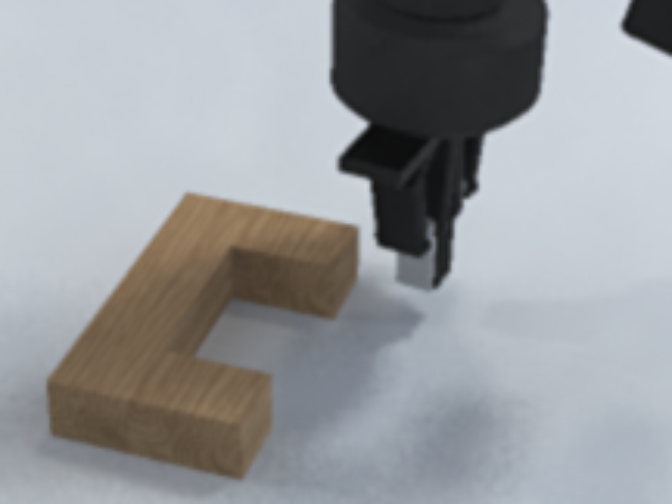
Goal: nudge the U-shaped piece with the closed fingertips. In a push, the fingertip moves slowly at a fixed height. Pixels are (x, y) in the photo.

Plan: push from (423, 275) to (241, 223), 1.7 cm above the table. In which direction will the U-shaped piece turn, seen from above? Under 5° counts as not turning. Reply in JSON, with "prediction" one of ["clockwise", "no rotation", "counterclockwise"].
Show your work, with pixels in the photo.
In the photo, it goes mostly left.
The center of mass is at (195, 322). Projected to the push's height, it's at (194, 309).
The push's line passes above the center of mass.
Pushing left, above the center of mass, turns it counterclockwise.
Answer: {"prediction": "counterclockwise"}
